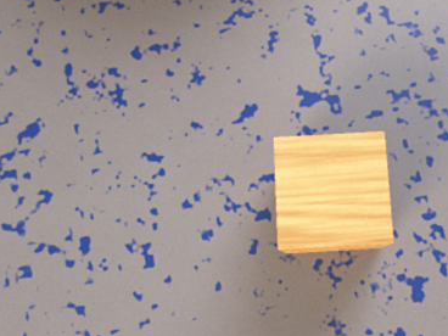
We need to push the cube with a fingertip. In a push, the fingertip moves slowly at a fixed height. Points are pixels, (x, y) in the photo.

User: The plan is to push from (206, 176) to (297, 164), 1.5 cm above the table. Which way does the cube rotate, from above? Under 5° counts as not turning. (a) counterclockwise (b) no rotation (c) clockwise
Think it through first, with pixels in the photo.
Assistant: In the photo, it goes mostly right.
The center of mass is at (331, 197).
The push's line passes above the center of mass.
Pushing right, above the center of mass, turns it clockwise.
Answer: c
